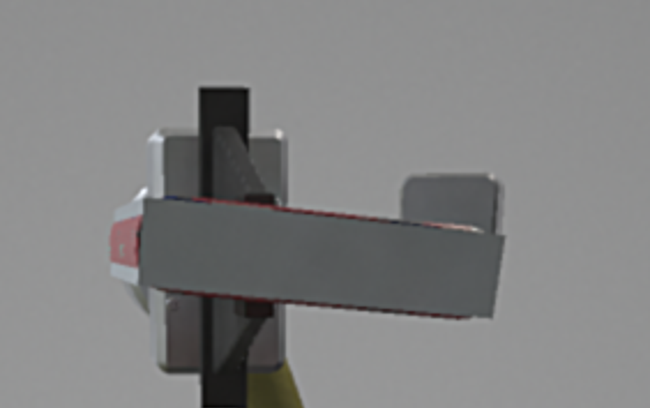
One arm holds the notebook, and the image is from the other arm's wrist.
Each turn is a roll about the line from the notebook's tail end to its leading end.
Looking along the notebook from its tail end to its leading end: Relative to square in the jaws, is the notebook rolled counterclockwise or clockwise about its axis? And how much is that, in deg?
Counterclockwise, 5°
